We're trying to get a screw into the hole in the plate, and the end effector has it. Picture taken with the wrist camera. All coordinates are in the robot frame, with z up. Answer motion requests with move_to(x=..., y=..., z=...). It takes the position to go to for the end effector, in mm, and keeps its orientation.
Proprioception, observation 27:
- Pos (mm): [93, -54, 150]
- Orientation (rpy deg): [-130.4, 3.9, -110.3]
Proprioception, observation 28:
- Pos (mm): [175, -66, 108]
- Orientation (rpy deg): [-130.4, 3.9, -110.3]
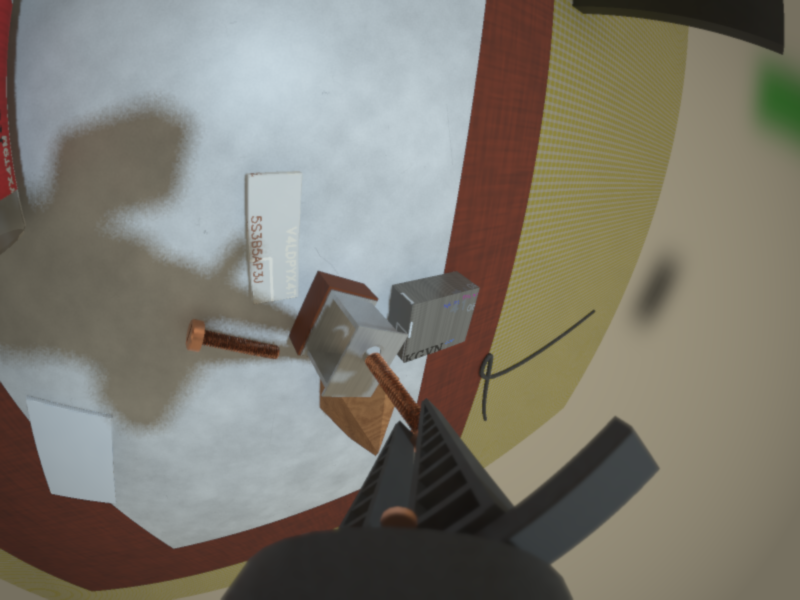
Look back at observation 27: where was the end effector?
[93, -54, 150]
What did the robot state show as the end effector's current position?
[175, -66, 108]
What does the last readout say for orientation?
[-130.4, 3.9, -110.3]
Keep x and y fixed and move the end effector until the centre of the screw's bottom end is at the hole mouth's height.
move_to(x=175, y=-66, z=106)
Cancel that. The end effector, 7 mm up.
move_to(x=175, y=-66, z=115)
